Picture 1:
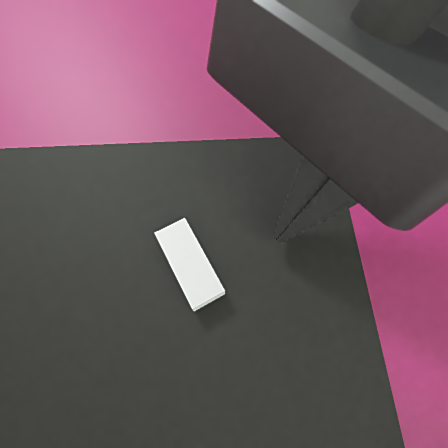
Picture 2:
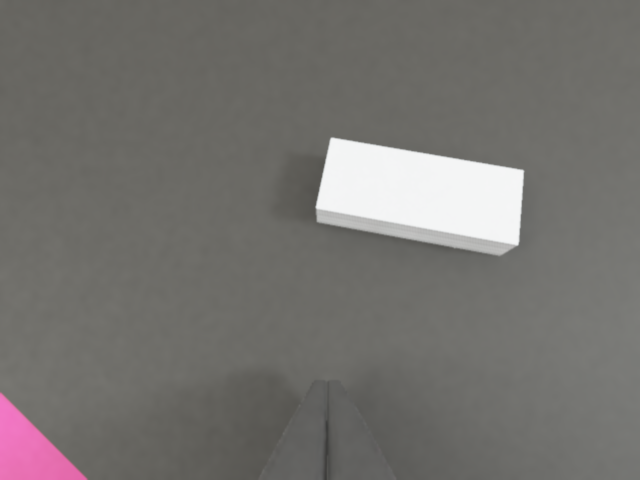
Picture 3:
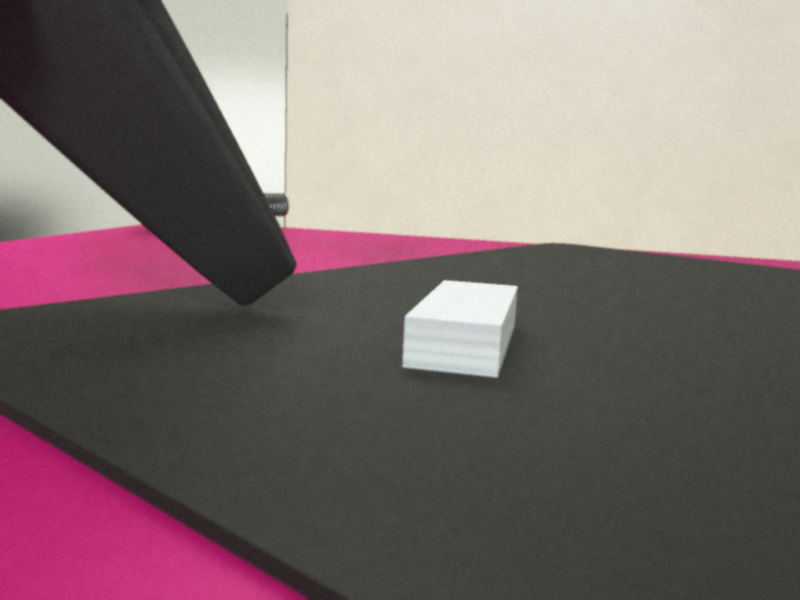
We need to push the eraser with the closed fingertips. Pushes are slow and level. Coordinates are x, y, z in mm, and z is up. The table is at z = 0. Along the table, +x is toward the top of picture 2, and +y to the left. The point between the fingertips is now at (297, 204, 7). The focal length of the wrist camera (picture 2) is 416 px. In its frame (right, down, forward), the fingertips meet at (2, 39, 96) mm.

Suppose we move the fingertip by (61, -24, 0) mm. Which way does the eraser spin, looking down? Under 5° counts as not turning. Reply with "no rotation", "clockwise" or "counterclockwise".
clockwise
